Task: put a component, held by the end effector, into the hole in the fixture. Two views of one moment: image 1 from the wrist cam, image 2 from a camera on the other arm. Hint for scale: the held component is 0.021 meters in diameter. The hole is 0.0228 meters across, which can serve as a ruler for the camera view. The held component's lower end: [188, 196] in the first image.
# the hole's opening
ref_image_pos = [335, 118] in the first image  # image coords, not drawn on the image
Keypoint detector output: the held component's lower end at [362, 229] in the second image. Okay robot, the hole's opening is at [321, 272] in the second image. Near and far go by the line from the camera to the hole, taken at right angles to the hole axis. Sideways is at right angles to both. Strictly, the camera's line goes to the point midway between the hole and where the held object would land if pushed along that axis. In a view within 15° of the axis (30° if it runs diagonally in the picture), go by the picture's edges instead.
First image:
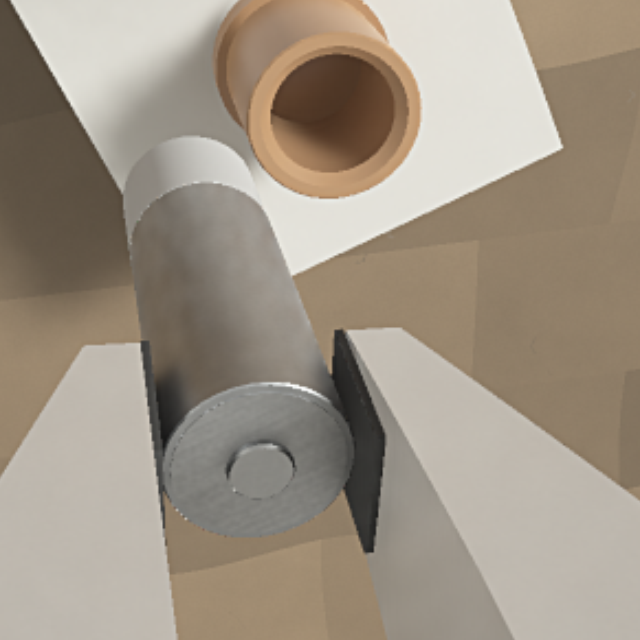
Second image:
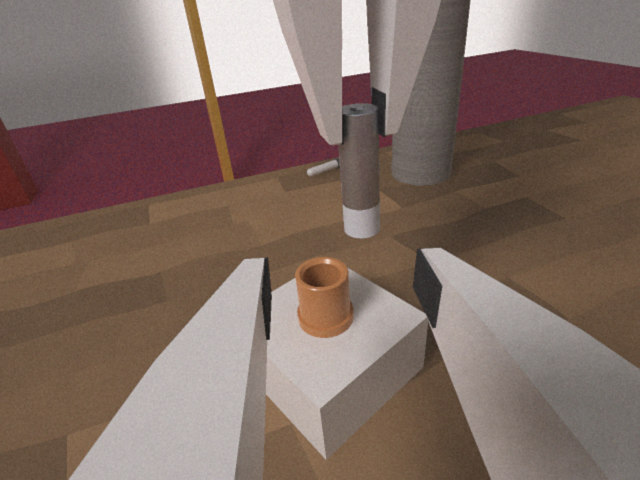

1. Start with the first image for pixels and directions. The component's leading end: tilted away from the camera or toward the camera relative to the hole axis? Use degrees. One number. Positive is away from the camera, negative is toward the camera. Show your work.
Leading end at [188, 196]
50 mm back along its center line: [233, 365]
If it were straight, that would be at [226, 364]
The difference has a component of 4.2 px away from the camera
At about 6.97 px/mm, that's 4.2 / 6.97 = 0.6 mm
Its back end leans asin(0.6 / 50) = 1° that way, so its leading end points toward the camera
Final answer: -1
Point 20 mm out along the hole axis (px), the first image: [361, 160]
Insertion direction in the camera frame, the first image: [-0.08, -0.48, 0.87]
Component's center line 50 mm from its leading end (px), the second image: [358, 147]
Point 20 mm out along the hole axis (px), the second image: [319, 244]
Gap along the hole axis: 20.8 mm
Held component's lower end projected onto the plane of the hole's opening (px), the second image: [362, 257]
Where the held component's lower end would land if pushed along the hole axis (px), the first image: [178, 149]
